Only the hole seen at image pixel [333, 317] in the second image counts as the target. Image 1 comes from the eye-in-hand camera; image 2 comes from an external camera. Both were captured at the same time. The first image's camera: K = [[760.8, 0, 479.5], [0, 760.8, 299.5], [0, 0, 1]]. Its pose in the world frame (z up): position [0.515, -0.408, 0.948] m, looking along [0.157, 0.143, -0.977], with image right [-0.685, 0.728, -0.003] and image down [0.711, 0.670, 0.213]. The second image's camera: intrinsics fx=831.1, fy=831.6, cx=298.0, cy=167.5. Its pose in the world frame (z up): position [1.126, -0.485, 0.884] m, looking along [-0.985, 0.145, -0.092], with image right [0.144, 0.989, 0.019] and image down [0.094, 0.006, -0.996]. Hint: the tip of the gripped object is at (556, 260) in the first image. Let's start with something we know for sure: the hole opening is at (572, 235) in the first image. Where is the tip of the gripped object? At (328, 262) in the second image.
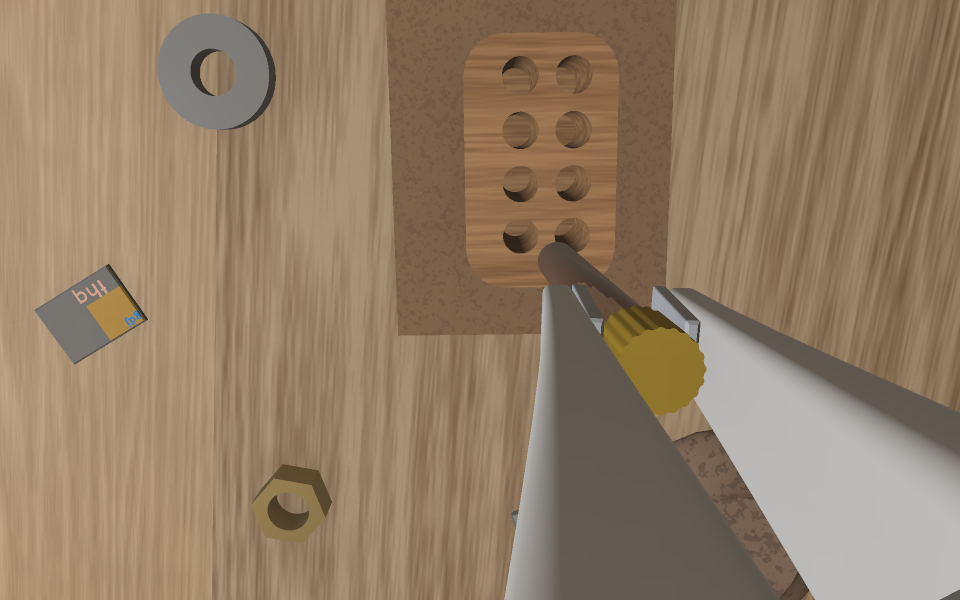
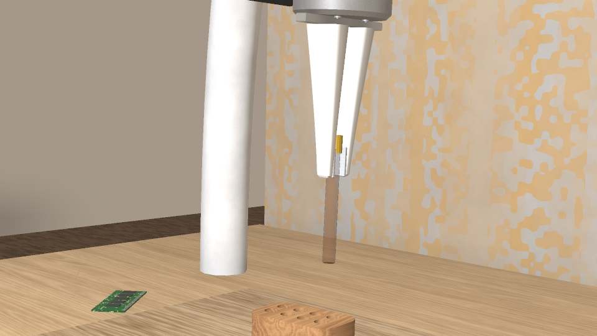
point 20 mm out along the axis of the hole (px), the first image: (580, 244)
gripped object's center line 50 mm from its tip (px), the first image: (594, 301)
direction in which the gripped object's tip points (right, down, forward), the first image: [-0.05, -0.21, 0.98]
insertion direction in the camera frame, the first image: [0.00, -0.21, 0.98]
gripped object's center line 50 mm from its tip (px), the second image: (331, 195)
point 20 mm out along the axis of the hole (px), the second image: (334, 291)
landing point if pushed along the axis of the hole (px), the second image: (327, 320)
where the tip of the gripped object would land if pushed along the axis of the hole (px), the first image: (543, 237)

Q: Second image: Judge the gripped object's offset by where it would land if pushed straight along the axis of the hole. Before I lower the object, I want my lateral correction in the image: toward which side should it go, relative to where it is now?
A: The right.

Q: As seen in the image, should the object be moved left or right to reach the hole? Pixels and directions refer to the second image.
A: Right

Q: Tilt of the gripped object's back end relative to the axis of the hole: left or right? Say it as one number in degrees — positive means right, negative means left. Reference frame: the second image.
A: +1

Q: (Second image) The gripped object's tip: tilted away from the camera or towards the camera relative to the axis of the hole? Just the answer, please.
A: towards

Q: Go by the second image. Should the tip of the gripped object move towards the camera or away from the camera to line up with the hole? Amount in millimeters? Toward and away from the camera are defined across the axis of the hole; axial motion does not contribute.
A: away, 7.8 mm

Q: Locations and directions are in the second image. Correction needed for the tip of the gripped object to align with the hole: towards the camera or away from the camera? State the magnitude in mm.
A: away, 7.8 mm
